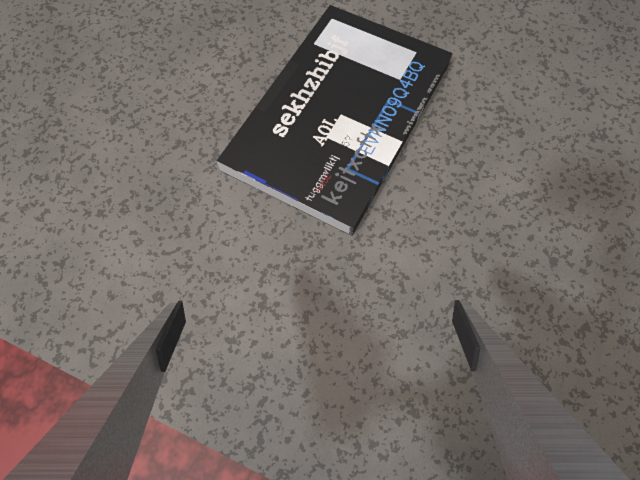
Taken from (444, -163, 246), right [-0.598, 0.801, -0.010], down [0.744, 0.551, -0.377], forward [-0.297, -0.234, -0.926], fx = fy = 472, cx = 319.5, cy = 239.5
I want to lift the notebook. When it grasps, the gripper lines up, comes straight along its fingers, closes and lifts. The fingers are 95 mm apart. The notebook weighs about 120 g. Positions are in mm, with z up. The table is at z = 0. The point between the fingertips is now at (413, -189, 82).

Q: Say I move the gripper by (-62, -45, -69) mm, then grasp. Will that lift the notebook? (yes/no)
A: no

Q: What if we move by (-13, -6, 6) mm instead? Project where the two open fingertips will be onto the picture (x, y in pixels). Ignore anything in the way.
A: (191, 267) and (461, 266)

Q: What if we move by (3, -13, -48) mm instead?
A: (187, 324) and (397, 324)

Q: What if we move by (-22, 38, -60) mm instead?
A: (311, 352) and (516, 351)

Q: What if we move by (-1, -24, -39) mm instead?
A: (171, 298) and (385, 297)

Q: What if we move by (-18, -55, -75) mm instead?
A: (171, 258) and (347, 257)

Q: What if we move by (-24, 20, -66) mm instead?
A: (284, 328) and (479, 328)

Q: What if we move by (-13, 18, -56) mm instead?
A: (266, 339) and (471, 339)

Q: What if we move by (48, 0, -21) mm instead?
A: (110, 429) and (370, 429)
